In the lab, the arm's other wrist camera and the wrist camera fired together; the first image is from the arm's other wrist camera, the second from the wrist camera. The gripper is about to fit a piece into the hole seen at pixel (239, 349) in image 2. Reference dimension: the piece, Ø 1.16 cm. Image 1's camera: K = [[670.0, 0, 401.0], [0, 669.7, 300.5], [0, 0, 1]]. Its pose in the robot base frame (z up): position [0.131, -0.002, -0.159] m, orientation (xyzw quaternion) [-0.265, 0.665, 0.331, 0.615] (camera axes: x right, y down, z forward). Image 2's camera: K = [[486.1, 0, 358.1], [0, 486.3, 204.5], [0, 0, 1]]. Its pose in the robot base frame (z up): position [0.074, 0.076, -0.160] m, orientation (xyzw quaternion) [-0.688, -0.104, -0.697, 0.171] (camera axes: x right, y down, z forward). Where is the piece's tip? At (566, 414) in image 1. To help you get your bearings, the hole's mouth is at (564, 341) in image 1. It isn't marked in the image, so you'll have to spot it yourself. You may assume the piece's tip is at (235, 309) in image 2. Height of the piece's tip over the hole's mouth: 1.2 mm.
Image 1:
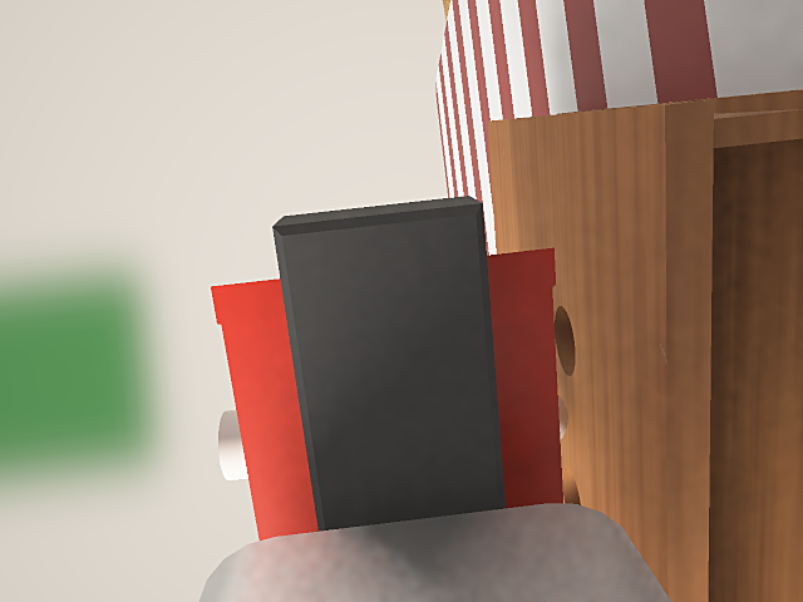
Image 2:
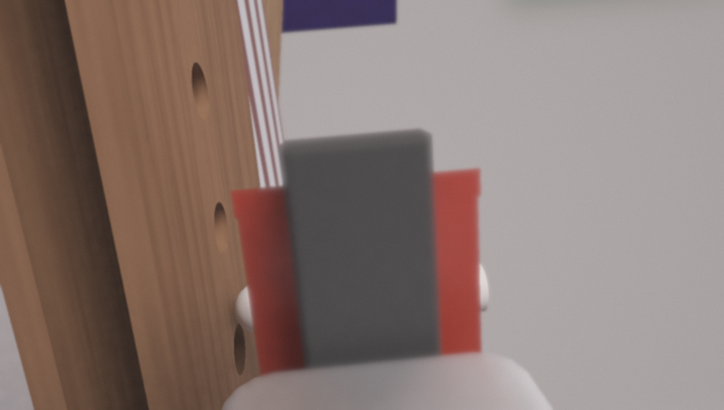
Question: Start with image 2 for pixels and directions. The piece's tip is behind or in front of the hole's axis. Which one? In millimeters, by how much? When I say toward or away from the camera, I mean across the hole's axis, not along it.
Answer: in front, 8.4 mm

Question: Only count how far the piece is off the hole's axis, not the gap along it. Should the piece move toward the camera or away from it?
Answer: away

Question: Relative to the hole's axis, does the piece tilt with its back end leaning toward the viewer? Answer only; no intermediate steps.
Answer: no

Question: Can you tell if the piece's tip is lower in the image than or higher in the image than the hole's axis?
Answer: higher
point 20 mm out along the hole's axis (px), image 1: (448, 354)
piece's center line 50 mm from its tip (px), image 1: (273, 440)
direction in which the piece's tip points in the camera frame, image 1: [1.00, -0.09, 0.00]
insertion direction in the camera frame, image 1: [0.99, -0.11, 0.03]
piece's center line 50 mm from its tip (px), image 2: (448, 289)
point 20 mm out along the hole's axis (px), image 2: (321, 340)
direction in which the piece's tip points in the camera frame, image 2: [-0.99, 0.08, -0.06]
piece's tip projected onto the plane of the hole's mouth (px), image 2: (229, 310)
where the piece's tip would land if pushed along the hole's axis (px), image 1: (573, 413)

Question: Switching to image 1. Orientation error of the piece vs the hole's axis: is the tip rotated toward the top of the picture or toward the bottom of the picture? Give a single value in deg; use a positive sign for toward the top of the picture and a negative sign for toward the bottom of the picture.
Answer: -1

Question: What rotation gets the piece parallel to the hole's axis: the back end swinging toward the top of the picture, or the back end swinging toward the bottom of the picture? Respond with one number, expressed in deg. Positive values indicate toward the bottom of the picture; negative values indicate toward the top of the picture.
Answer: +1
